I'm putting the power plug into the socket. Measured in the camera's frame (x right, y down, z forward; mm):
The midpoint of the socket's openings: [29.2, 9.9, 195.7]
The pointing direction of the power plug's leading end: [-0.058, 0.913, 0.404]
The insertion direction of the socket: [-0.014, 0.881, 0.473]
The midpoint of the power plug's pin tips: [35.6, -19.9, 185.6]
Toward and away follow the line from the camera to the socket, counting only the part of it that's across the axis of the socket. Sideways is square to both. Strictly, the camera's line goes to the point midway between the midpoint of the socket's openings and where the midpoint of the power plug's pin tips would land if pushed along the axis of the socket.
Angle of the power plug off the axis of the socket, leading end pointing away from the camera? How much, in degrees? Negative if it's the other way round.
-5

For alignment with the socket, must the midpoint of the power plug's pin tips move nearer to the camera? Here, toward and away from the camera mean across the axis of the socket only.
yes

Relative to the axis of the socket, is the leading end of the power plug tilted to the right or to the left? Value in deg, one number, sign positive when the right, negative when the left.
-2

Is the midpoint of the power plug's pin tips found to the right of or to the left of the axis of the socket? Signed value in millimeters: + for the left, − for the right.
-4.8
